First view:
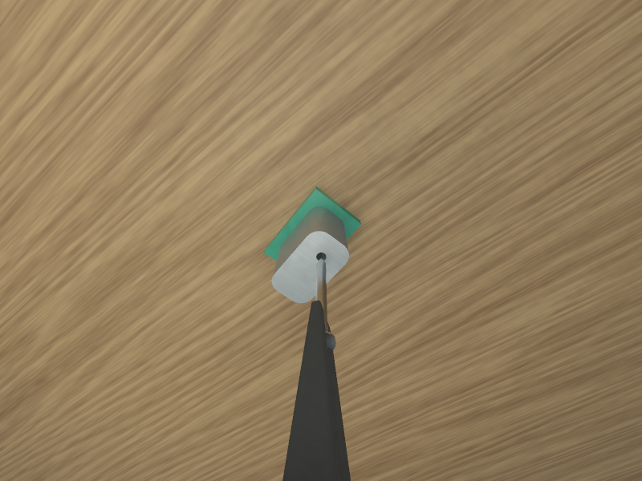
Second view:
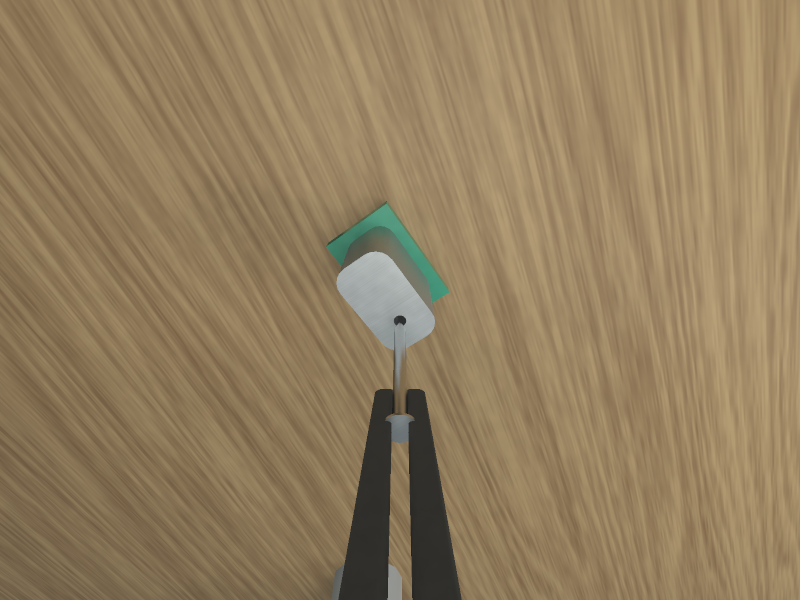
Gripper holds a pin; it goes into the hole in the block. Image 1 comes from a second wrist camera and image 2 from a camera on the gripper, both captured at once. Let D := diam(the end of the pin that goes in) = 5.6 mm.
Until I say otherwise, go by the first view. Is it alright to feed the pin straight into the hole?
Yes. It's lined up and straight, so slide it straight in.
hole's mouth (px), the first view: (321, 256)
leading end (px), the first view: (321, 257)
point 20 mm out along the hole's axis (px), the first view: (321, 273)
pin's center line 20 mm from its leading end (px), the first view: (321, 274)
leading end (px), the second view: (400, 322)
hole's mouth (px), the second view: (400, 320)
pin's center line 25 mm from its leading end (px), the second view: (400, 348)
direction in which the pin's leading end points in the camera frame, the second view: [0.00, -0.42, 0.91]
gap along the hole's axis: 1.4 mm
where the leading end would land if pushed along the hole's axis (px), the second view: (400, 320)
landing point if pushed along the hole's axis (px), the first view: (321, 256)
